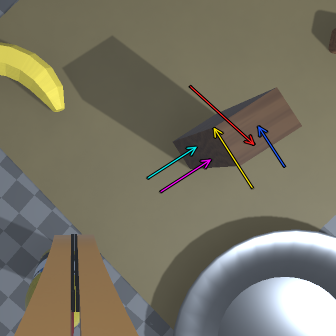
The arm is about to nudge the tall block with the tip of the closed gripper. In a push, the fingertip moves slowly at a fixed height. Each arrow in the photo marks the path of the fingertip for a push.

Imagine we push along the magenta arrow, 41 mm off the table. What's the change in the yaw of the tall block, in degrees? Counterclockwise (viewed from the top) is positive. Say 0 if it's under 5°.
13
